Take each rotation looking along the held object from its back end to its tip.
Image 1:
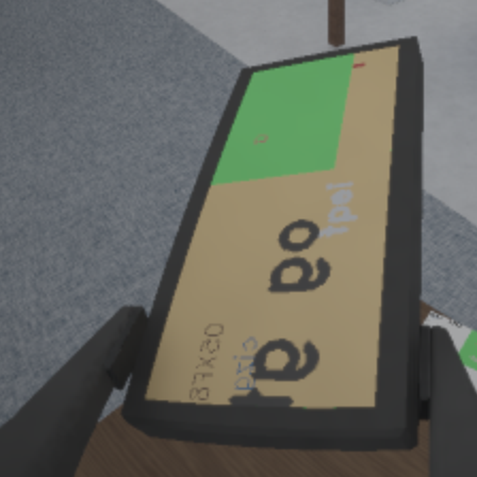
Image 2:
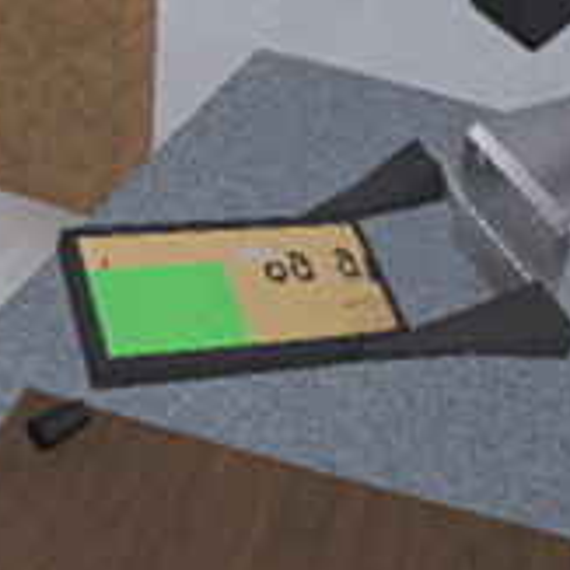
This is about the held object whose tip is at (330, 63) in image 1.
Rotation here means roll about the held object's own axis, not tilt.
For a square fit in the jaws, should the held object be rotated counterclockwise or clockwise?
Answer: clockwise
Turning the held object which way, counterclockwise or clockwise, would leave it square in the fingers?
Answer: clockwise
